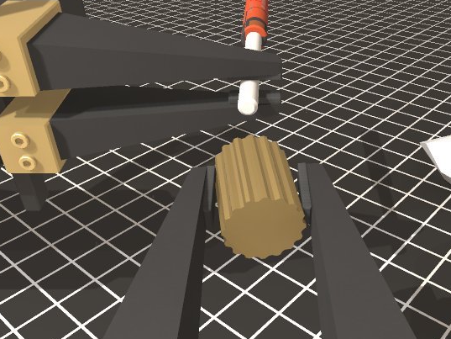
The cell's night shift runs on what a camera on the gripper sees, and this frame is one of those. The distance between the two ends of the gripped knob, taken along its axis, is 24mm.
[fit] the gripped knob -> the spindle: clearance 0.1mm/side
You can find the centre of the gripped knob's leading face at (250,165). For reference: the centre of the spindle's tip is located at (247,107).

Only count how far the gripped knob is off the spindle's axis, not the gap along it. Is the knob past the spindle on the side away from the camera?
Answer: Yes

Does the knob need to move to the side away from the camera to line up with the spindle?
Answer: No
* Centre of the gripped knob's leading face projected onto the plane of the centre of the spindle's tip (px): (253,122)

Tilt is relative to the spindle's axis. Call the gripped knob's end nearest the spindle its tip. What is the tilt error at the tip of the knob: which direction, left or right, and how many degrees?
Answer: Left, 10°

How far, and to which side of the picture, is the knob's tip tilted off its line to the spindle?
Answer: 10° to the left

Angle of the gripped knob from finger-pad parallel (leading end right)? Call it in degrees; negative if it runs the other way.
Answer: -8
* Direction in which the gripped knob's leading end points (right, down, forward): [-0.15, -0.64, 0.76]

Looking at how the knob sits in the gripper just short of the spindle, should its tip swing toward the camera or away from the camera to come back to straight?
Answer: Its tip should swing 2° away from the camera.

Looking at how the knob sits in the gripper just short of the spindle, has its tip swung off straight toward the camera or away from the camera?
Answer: Its tip has swung 2° toward the camera.
